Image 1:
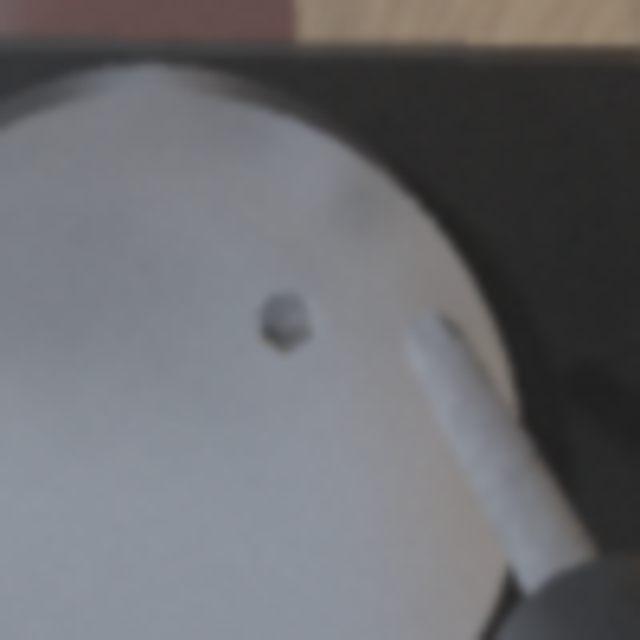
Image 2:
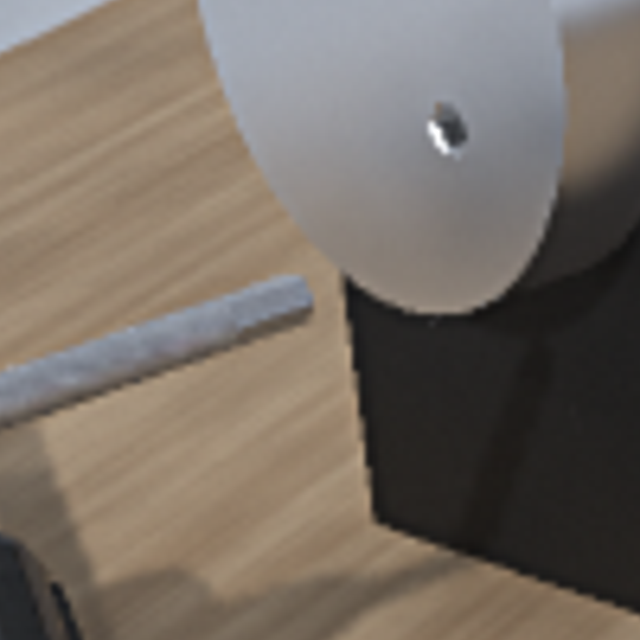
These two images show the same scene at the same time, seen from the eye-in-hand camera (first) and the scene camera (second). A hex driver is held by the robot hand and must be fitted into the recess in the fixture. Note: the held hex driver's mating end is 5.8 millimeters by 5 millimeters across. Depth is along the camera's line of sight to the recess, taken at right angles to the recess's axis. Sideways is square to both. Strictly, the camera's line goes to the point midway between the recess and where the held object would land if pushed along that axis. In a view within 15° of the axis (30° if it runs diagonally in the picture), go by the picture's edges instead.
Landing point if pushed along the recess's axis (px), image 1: (391, 265)
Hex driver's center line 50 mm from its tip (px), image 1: (549, 552)
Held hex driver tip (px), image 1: (432, 339)
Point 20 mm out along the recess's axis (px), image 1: (309, 386)
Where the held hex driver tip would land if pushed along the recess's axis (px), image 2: (493, 230)
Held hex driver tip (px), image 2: (301, 296)
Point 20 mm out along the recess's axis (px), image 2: (298, 178)
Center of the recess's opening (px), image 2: (449, 129)
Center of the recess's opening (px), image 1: (287, 323)

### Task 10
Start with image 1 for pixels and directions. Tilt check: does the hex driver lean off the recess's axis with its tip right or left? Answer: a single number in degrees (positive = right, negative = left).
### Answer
0

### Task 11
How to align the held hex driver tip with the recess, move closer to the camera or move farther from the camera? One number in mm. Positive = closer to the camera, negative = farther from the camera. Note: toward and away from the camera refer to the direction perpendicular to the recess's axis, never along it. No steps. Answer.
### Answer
-1.3

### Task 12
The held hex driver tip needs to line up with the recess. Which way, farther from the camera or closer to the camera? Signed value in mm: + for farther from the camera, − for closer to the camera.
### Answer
1.3

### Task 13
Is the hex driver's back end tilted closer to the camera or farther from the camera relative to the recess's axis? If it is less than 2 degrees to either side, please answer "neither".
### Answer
neither
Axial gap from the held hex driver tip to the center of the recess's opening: 25.3 mm
